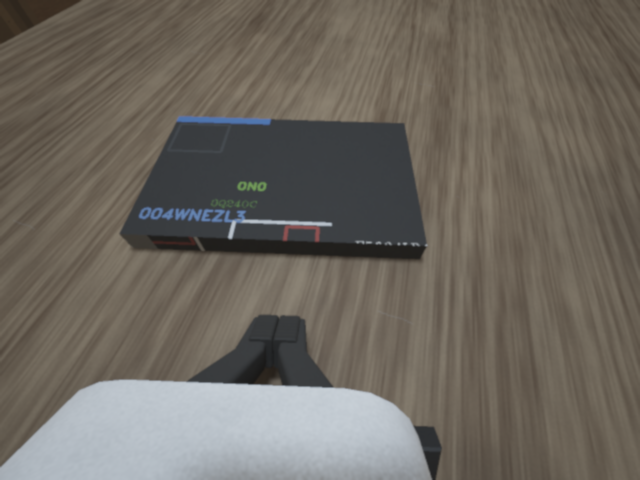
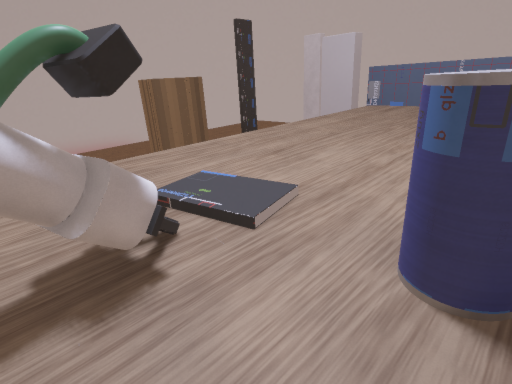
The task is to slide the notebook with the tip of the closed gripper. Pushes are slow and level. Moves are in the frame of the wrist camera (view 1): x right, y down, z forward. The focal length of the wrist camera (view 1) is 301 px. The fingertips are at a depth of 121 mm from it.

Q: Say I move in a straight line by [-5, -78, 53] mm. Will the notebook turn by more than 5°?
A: No.
